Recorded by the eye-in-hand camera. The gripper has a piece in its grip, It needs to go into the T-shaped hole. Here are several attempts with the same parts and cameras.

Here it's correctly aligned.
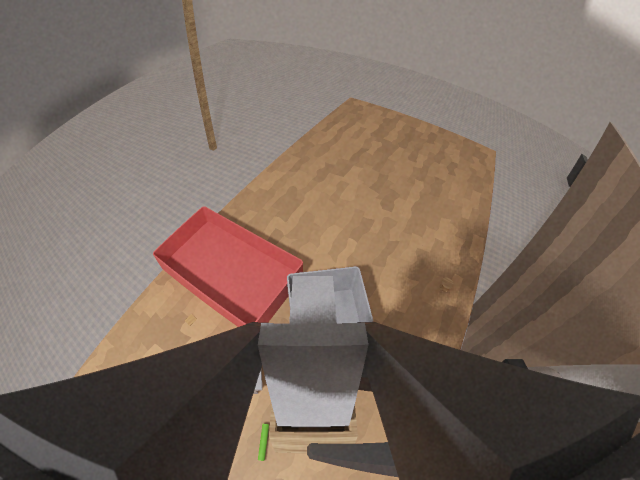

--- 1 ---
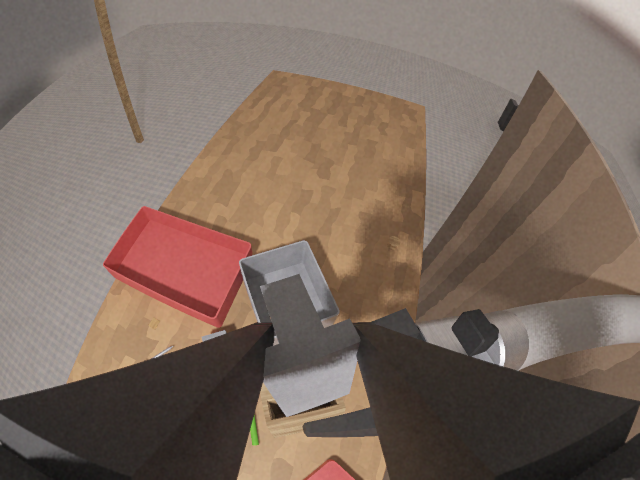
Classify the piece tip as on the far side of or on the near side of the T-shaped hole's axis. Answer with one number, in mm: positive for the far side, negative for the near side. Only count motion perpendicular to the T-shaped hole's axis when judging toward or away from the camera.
-2.0
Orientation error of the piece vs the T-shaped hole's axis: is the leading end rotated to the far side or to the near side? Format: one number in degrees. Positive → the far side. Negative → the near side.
7
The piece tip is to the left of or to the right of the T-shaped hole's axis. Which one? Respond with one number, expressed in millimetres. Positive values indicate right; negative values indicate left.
6.4

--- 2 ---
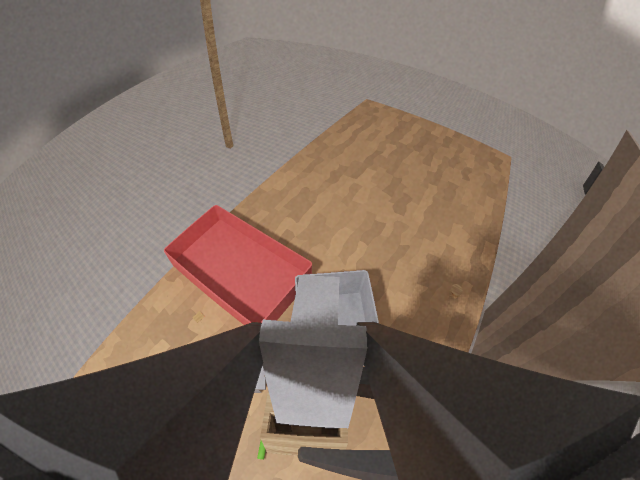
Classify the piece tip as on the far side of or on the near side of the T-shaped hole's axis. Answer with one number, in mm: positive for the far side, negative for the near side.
1.3
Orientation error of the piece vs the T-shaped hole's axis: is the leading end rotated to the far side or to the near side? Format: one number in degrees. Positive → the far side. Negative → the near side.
0
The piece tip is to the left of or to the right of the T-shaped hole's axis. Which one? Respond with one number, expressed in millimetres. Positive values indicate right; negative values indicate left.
5.2

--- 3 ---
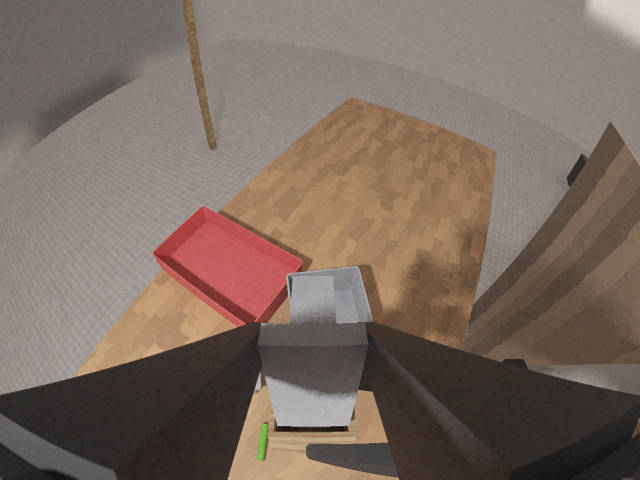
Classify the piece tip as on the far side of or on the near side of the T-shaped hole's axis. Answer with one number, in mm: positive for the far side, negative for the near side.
0.5
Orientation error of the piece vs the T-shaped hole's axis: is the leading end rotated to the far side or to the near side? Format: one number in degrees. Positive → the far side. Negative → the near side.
0
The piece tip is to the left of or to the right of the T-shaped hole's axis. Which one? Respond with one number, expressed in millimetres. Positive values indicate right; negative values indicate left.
0.7

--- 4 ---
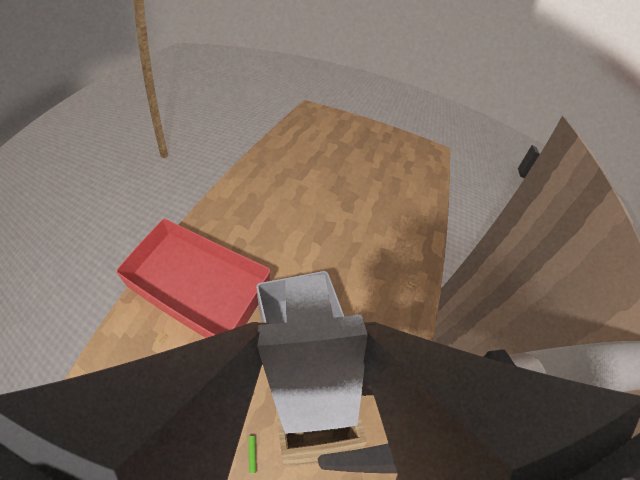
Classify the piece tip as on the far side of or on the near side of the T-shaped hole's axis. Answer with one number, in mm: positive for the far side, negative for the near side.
2.3
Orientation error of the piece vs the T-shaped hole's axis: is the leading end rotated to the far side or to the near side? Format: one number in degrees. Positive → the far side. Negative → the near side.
-2
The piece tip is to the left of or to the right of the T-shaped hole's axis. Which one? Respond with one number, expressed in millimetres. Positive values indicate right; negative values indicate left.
-0.6

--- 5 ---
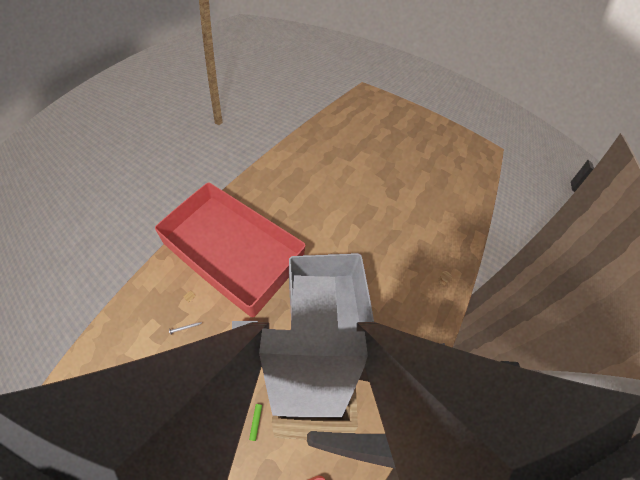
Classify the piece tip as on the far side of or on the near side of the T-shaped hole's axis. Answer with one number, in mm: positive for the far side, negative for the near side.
-1.1
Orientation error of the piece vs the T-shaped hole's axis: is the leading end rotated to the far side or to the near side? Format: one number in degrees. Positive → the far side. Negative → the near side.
3
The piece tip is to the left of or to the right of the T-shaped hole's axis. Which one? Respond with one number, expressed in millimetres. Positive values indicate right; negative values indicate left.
-5.4

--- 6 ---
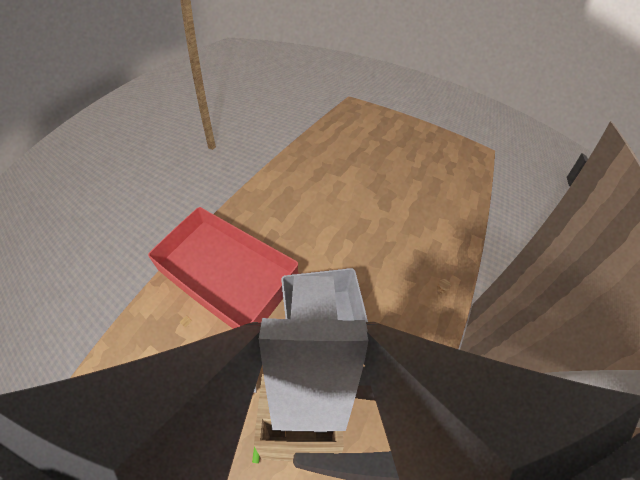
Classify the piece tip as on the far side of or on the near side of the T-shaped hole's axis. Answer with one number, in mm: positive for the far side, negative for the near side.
2.0
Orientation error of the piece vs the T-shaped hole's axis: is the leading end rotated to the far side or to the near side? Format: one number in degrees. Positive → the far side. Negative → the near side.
-4
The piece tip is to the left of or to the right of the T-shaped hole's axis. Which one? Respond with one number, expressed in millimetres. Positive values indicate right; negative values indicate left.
6.1

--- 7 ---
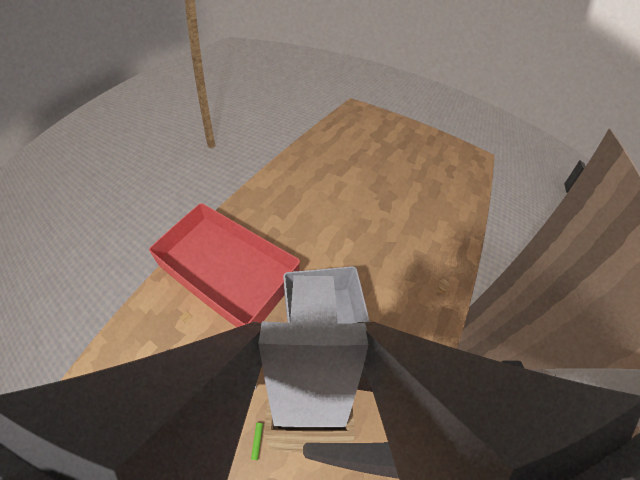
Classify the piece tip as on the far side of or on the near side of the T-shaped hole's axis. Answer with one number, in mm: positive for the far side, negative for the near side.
0.0
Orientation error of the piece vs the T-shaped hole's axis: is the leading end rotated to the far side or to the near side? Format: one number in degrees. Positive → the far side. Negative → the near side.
0
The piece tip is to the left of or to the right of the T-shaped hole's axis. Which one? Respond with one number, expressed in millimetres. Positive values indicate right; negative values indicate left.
0.0
